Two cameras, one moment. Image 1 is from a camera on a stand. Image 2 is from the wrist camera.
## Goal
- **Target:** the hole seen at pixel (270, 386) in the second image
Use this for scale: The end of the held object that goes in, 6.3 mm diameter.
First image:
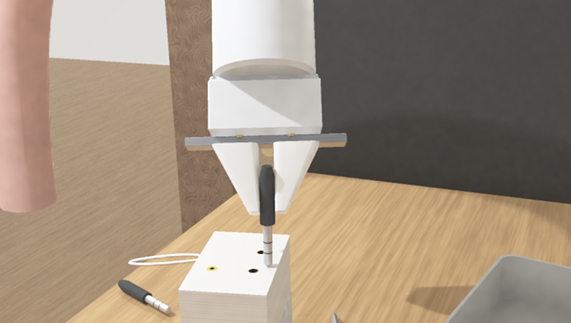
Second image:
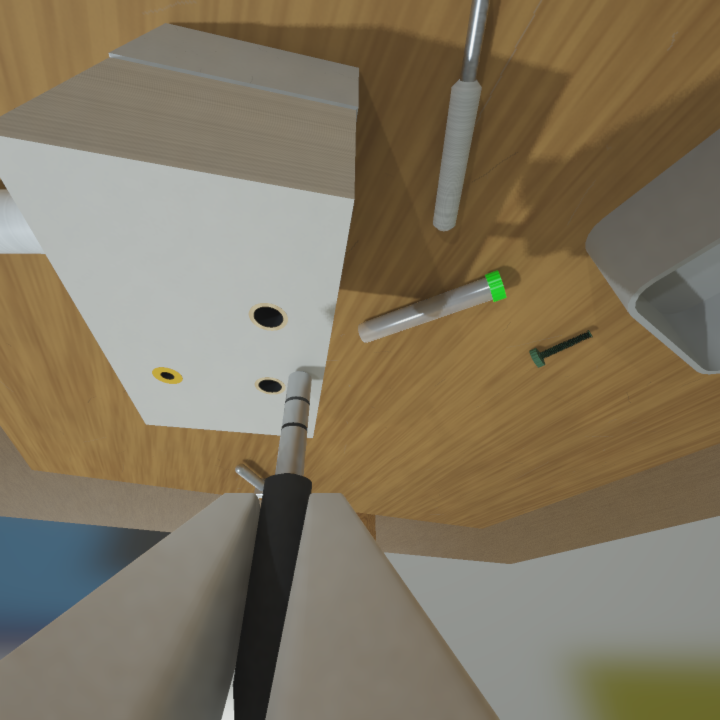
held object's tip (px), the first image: (268, 264)
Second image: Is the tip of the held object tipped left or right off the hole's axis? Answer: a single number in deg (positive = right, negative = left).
-1
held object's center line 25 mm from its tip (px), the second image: (290, 461)
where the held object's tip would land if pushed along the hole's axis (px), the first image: (268, 265)
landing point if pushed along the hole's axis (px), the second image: (301, 372)
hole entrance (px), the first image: (253, 270)
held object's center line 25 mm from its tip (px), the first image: (267, 230)
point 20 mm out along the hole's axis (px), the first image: (252, 243)
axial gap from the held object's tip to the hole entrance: 1.1 mm
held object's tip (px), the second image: (300, 375)
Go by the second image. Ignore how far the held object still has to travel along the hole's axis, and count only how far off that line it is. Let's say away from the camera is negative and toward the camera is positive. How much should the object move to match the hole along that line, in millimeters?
-8.9 mm
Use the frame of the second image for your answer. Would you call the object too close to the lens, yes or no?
Yes
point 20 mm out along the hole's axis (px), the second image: (257, 450)
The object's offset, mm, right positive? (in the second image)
7.9 mm
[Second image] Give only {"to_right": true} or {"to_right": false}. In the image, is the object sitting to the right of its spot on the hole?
{"to_right": true}
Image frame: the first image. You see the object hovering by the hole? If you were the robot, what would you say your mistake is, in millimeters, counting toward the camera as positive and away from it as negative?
-6.3 mm
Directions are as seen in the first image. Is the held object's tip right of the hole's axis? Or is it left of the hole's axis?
right
